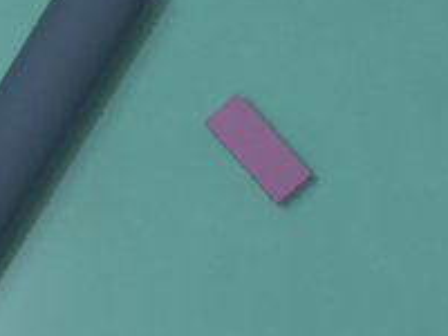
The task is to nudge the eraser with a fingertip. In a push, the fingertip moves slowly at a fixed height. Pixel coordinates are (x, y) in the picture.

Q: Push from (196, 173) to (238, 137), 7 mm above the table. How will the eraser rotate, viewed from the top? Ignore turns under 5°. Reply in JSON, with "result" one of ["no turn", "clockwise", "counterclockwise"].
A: {"result": "clockwise"}
